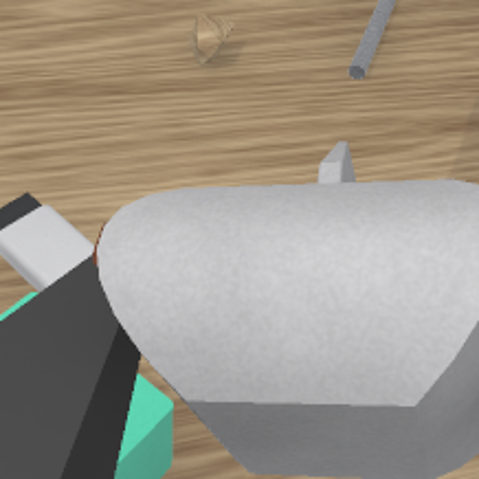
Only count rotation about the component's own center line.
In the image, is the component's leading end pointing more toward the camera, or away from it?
away

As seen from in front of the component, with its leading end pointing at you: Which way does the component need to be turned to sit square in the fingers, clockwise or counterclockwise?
counterclockwise
